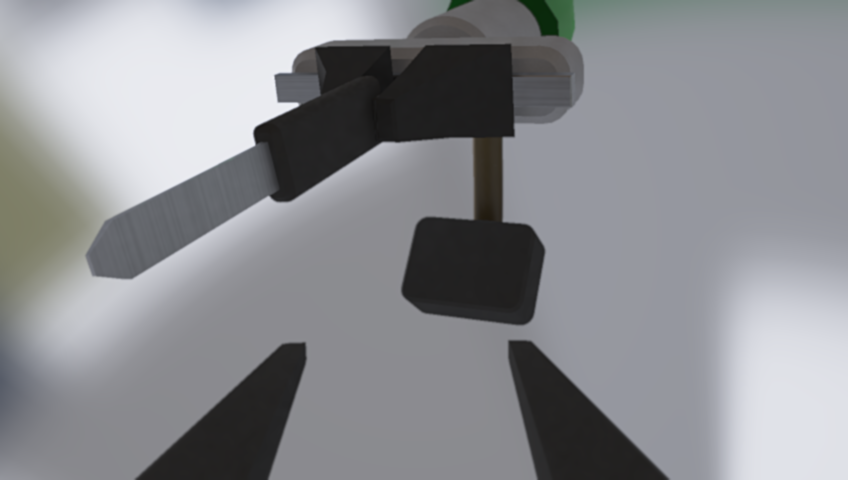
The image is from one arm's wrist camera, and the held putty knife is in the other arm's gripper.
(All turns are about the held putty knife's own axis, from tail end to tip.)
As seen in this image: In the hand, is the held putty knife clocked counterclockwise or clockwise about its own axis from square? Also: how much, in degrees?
Counterclockwise, 6.7°
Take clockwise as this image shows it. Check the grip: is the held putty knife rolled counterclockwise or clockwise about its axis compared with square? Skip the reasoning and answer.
Counterclockwise
